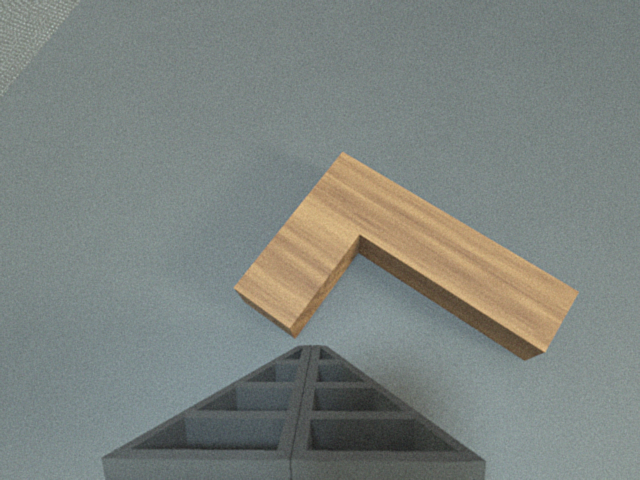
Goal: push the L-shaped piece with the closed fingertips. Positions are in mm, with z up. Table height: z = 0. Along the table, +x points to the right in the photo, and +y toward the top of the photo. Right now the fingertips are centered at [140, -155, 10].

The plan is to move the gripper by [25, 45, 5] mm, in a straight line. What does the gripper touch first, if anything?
The L-shaped piece
